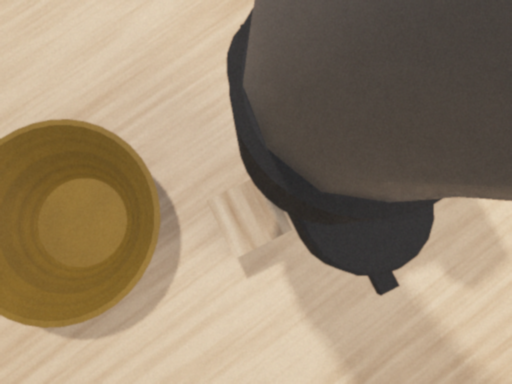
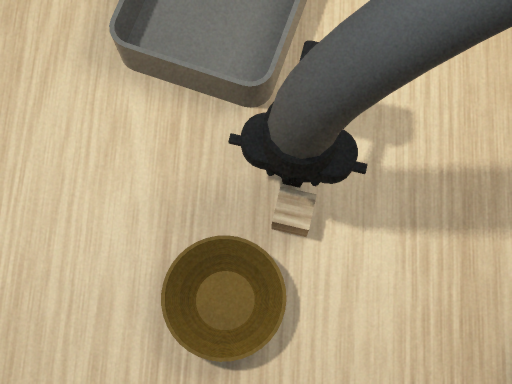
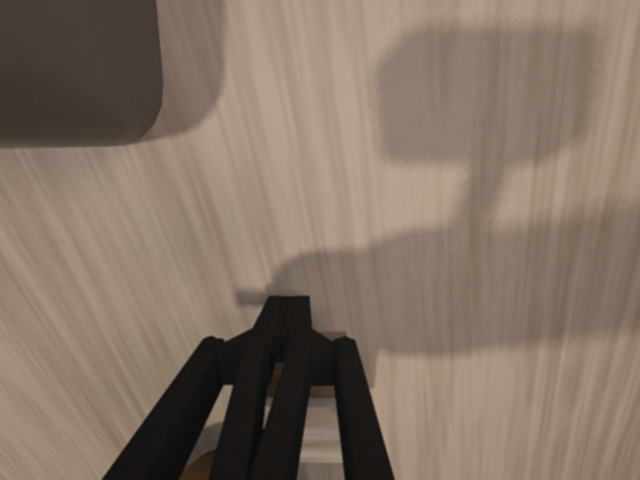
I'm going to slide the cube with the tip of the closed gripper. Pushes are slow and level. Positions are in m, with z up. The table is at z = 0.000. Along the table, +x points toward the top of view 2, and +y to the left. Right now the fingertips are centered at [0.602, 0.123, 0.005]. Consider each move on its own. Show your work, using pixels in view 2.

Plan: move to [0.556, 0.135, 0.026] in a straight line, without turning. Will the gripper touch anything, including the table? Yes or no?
Path of the gripper's tip: [292, 180] to [282, 219]
Height above the table: 0.005 m to 0.026 m
After 0.013 m, a finger hits the cube at [288, 195].
Answer: Yes

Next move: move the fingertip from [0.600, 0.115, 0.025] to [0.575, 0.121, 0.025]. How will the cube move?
Center of mass: [293, 212]
Path: [301, 176] to [296, 201]
The line of the push goes through the center of mass.
That leaves almost no lever to turn it.
Answer: It slides along with almost no turn.

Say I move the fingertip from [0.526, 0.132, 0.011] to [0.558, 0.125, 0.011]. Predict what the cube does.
Center of mass: [293, 212]
Path: [284, 251] to [291, 220]
The line of the push goes through the center of mass.
That leaves almost no lever to turn it.
Answer: It slides along with almost no turn.

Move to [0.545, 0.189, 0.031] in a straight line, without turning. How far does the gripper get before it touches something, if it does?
Path of the gripper's tip: [292, 180] to [226, 229]
Height above the table: 0.005 m to 0.031 m
After 0.015 m, a finger hits the cube at [279, 193].
Answer: About 0.015 m

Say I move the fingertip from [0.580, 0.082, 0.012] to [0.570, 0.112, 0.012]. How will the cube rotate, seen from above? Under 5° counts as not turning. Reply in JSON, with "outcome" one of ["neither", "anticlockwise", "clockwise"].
Center of mass: [293, 212]
Path: [332, 199] to [304, 208]
Looking along the push, its line passes 0.001 m right of the center of mass.
The fingertip meets that side 32° from head-on, so it slides along it, and the force ends up right of the center of mass.
That turns it counterclockwise.
Answer: {"outcome": "anticlockwise"}

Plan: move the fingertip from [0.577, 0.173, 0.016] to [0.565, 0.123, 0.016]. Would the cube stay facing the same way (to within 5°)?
Center of mass: [293, 212]
Path: [243, 201] to [292, 212]
The line of the push goes through the center of mass.
That leaves almost no lever to turn it.
Answer: Yes.

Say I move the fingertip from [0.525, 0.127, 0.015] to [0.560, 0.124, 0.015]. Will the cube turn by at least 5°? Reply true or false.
Center of mass: [293, 212]
Path: [289, 252] to [292, 217]
Looking along the push, its line passes 0.001 m left of the center of mass.
That leaves almost no lever to turn it.
Answer: false
